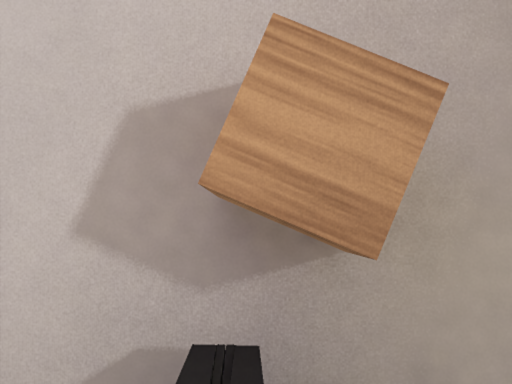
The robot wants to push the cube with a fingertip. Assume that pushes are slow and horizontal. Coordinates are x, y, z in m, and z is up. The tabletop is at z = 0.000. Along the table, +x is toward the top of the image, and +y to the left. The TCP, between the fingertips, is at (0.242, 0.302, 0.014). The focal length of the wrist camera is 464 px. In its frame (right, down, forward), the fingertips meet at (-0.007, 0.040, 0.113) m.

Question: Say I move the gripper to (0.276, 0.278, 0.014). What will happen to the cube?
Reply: It slides, and turns counterclockwise by about 20° (seen from above).
